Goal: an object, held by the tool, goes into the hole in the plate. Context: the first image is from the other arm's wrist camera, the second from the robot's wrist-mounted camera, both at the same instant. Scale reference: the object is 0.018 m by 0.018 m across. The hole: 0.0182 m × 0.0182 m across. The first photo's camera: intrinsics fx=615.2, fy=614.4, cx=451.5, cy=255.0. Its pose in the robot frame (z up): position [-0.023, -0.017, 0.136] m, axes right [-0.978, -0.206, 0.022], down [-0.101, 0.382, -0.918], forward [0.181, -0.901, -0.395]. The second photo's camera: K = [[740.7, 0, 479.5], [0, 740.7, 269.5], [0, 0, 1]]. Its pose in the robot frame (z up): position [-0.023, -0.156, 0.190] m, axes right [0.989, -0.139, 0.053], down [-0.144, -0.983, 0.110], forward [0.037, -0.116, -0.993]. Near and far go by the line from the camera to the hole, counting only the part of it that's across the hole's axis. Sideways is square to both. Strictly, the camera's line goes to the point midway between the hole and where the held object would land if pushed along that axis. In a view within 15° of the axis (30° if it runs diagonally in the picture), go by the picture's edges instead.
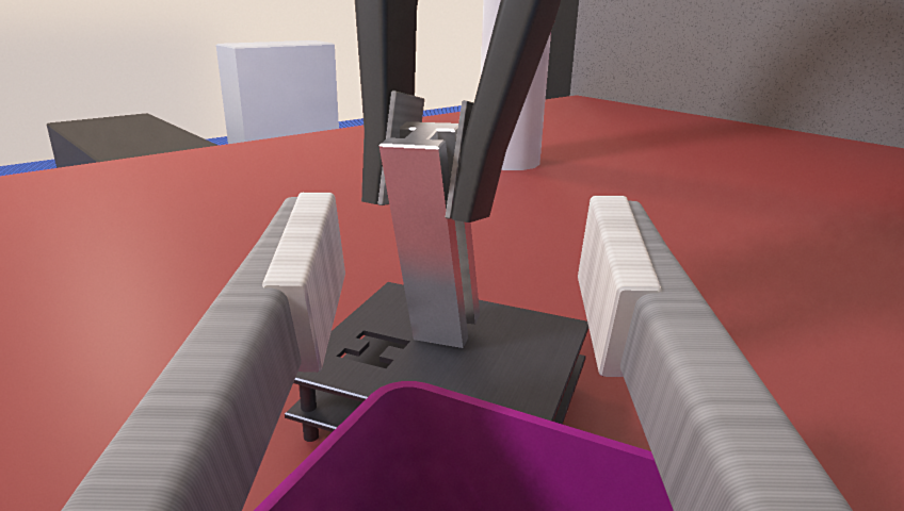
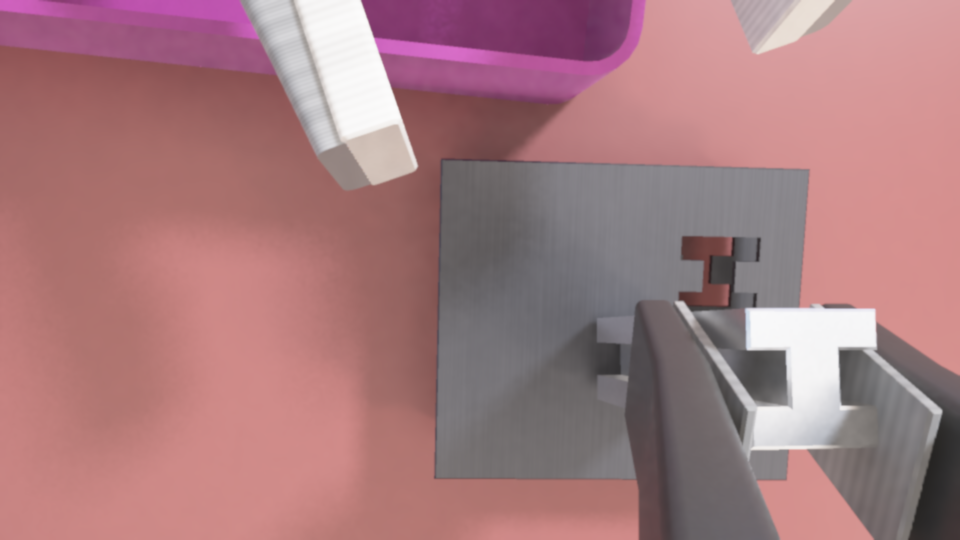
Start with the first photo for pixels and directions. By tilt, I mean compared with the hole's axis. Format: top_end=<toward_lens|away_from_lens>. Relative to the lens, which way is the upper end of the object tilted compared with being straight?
top_end=toward_lens
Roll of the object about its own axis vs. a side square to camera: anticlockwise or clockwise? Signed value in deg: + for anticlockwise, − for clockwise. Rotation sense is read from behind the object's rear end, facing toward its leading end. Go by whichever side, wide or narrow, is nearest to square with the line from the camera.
-25.9
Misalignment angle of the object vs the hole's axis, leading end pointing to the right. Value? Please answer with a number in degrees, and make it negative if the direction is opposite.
7.7
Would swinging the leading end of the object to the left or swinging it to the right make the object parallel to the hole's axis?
left
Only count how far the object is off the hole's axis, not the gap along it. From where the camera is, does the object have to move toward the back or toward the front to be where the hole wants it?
front
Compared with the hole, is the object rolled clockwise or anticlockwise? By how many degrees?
anticlockwise, 0.5 deg
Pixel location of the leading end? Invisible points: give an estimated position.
(447, 328)
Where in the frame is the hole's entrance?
(374, 348)
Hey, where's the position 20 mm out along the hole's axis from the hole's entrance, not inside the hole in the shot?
(372, 294)
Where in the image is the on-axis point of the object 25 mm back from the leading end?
(439, 268)
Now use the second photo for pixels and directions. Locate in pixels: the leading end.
(635, 358)
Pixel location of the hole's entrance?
(719, 276)
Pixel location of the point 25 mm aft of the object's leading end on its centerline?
(678, 363)
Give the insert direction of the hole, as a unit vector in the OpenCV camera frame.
[-0.05, -0.11, 0.99]
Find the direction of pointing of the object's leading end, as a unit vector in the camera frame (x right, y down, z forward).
[-0.12, 0.08, 0.99]
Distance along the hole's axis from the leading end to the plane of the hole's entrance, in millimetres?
2.3 mm
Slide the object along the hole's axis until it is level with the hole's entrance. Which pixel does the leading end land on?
(633, 356)
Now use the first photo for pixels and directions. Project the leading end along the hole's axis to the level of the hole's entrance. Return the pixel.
(447, 333)
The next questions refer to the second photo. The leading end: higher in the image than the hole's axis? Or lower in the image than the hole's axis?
lower
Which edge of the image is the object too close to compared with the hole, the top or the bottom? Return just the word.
bottom
